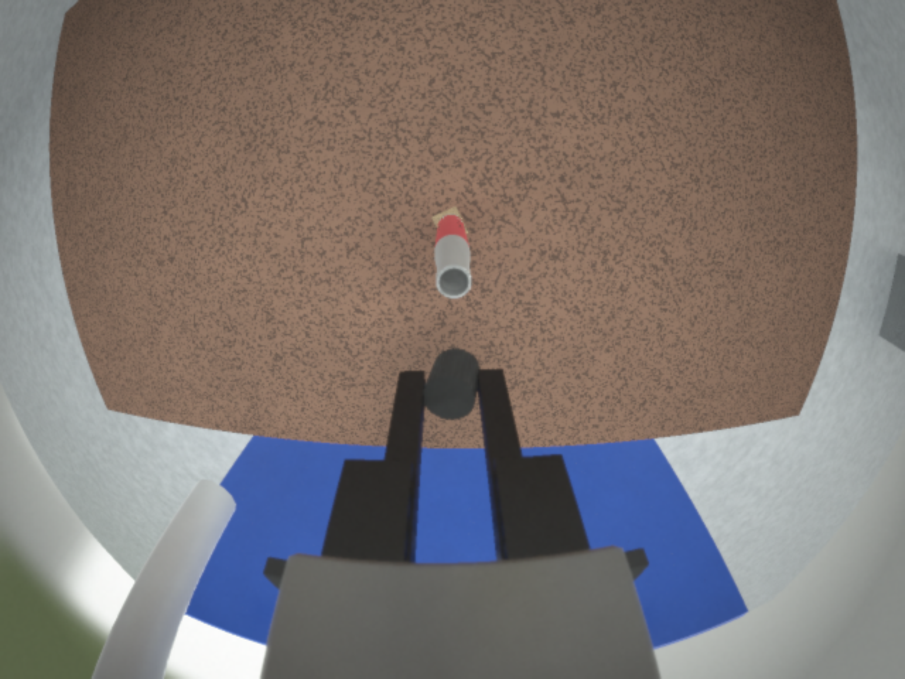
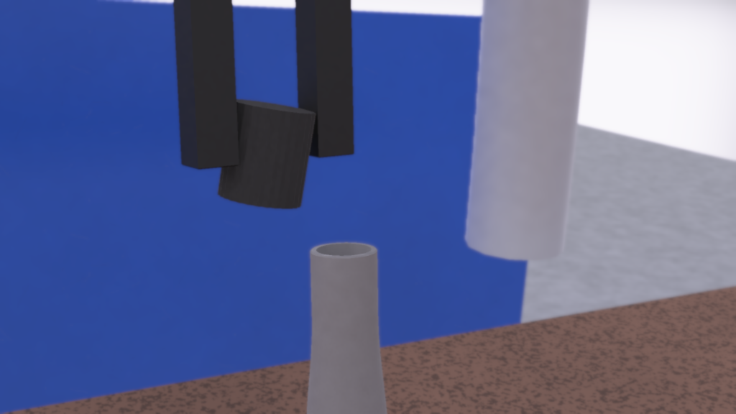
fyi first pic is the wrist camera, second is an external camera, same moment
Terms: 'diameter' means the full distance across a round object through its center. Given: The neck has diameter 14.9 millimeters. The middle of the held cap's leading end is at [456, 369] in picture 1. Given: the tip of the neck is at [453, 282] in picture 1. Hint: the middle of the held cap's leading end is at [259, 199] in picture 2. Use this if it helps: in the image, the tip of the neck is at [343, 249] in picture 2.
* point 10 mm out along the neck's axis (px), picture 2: [342, 204]
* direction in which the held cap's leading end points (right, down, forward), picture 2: [-0.17, 0.97, 0.15]
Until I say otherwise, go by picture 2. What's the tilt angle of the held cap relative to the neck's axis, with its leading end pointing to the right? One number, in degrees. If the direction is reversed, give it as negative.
-10
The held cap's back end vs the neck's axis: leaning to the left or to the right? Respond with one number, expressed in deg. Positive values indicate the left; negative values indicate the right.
-10
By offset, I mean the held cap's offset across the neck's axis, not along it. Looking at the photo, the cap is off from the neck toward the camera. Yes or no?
No
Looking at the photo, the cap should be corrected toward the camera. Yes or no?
Yes
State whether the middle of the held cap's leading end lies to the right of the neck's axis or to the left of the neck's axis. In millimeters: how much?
left, 19.5 mm
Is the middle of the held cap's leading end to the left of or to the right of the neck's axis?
left
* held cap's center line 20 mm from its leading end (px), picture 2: [271, 121]
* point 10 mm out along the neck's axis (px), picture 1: [454, 291]
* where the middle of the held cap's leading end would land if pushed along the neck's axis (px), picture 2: [260, 221]
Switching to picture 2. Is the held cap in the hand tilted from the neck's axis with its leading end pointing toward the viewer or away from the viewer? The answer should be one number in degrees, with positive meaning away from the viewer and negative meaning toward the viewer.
-1
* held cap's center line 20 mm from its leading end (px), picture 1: [449, 393]
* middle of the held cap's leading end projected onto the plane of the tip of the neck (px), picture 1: [456, 362]
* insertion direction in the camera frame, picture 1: [-0.02, -0.49, 0.87]
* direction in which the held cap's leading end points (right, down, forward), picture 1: [0.15, -0.42, 0.90]
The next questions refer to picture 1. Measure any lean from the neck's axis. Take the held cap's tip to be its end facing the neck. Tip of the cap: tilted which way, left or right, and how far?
9° to the right
